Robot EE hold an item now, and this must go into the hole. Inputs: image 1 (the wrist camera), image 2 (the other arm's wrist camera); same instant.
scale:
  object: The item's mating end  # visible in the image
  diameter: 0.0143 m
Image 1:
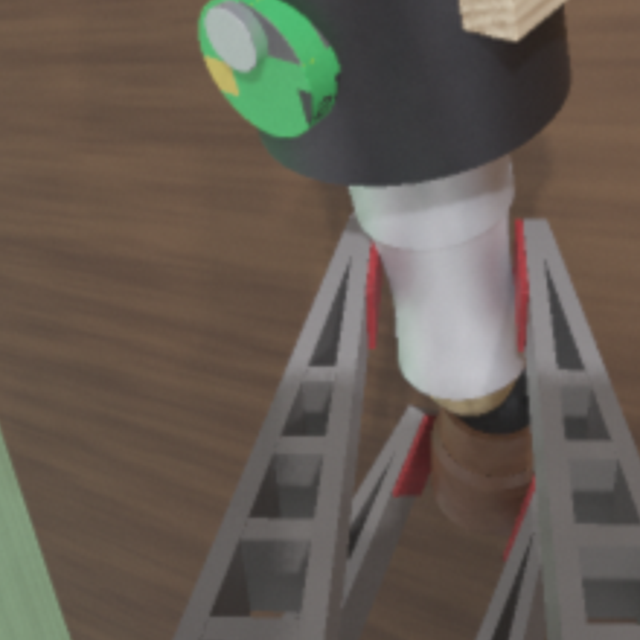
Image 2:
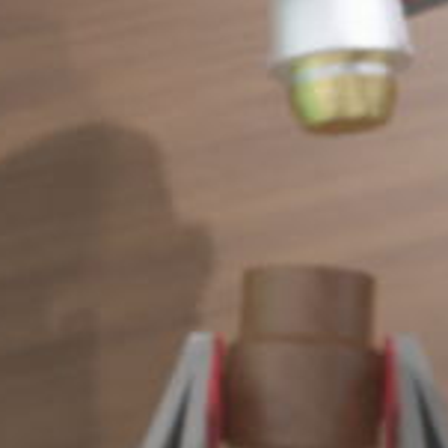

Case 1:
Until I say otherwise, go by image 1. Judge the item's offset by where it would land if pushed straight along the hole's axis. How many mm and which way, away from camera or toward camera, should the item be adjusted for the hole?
13.4 mm away from the camera.
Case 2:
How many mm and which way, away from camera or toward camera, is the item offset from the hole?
13.4 mm toward the camera.
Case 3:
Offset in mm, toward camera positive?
13.4 mm
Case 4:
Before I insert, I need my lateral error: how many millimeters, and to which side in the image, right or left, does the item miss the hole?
3.7 mm, left
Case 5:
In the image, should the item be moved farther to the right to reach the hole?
Yes
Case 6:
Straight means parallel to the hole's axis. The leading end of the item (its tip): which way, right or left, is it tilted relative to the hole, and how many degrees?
Right, 9.4°
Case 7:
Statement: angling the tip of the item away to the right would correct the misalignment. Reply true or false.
false
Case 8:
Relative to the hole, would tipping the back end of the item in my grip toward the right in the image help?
Yes
